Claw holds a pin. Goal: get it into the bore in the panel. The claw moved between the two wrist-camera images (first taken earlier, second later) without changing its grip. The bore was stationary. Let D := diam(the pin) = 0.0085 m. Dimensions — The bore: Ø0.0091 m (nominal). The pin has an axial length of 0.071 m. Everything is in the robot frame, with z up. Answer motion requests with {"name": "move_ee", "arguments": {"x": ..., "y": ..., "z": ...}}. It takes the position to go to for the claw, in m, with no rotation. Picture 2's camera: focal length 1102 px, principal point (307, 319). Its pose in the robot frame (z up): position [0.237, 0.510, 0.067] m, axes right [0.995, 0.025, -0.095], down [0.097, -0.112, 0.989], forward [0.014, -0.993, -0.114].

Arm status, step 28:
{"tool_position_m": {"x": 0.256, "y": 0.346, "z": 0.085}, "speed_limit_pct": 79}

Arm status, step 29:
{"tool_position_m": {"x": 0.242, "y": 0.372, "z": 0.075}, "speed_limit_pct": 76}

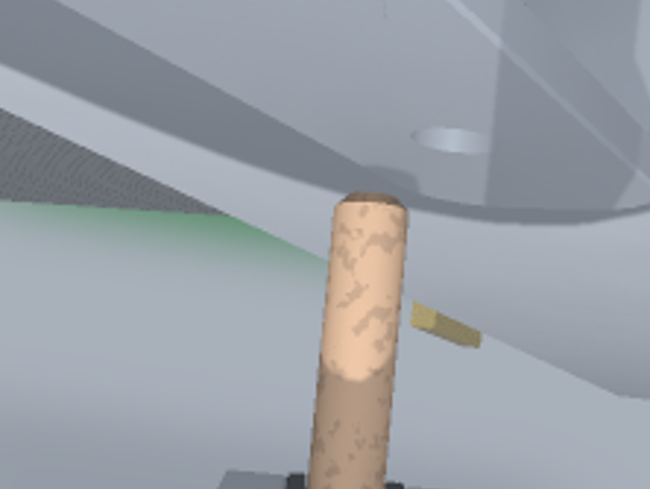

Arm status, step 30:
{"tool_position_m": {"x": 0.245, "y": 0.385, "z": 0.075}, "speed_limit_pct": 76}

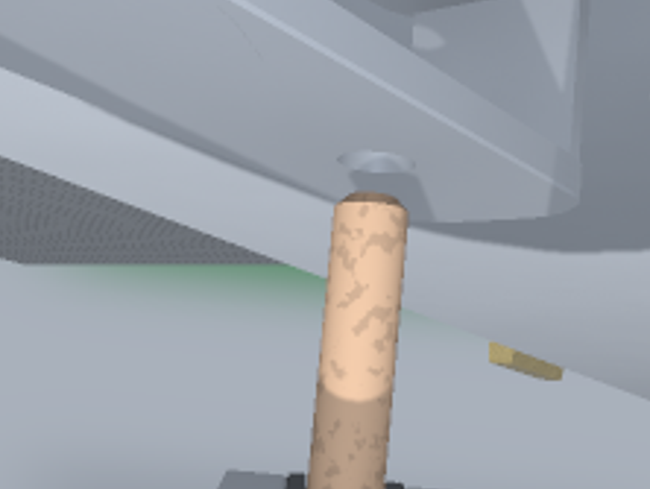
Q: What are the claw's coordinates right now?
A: {"x": 0.245, "y": 0.385, "z": 0.075}
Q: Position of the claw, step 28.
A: {"x": 0.256, "y": 0.346, "z": 0.085}
